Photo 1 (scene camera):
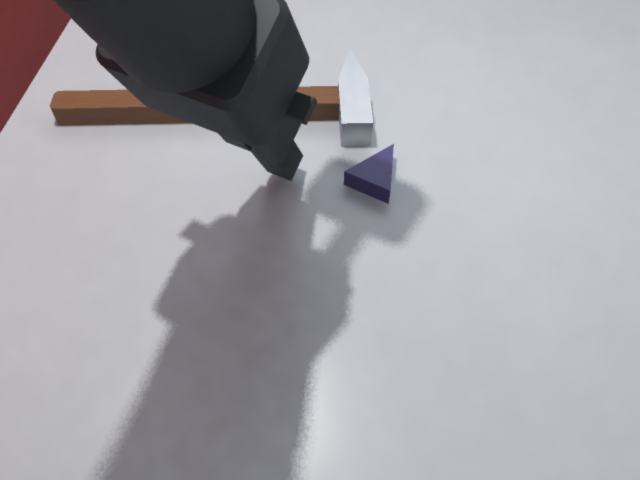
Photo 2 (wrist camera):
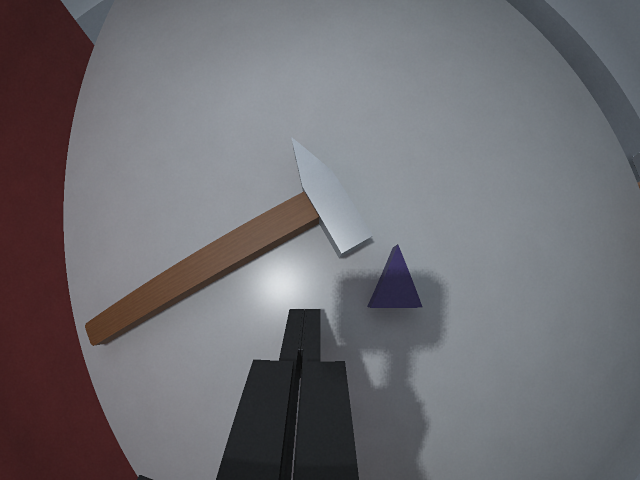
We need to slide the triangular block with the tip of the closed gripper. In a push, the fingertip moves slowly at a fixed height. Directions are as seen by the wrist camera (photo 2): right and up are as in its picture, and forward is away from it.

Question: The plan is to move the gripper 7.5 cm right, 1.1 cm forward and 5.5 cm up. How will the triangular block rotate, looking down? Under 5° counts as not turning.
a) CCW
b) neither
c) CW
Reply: c
